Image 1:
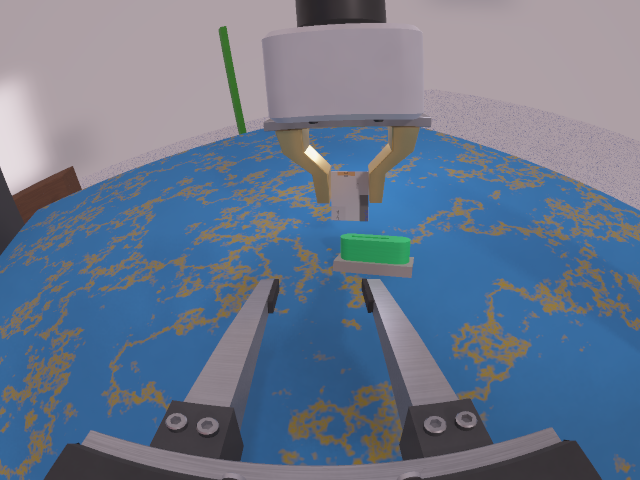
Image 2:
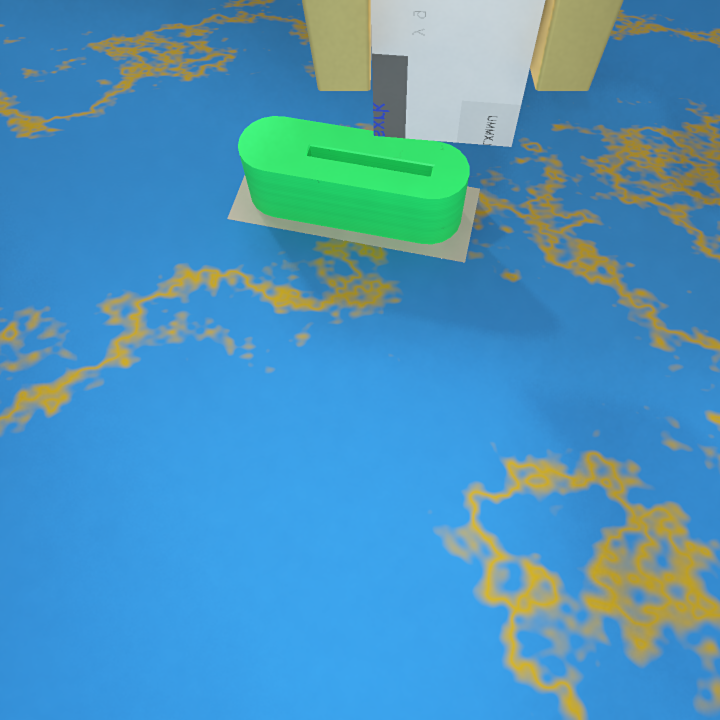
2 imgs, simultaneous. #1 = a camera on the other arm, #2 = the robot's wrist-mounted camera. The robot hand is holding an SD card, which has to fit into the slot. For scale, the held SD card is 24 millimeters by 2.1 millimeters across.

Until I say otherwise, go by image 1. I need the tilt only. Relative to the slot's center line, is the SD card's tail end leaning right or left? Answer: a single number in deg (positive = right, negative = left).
1

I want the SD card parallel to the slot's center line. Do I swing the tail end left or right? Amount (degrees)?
1° left

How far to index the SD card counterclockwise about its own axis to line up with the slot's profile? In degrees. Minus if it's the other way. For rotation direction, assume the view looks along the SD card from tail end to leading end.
-5

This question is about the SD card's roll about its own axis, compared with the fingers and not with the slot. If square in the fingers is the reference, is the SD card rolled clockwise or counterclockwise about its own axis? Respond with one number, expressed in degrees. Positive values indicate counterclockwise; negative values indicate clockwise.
-7

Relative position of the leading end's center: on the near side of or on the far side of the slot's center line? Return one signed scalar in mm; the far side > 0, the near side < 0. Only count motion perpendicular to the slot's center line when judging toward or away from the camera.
4

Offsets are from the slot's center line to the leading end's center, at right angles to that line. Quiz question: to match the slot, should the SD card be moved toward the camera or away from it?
Toward it
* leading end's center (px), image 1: [349, 220]
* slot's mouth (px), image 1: [369, 237]
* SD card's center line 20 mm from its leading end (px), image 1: [349, 190]
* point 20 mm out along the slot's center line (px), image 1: [370, 206]
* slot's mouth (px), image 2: [369, 160]
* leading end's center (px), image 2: [442, 137]
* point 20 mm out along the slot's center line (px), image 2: [367, 75]
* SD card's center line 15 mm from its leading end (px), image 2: [449, 66]
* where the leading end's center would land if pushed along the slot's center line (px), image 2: [437, 176]
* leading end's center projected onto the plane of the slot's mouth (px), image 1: [349, 235]
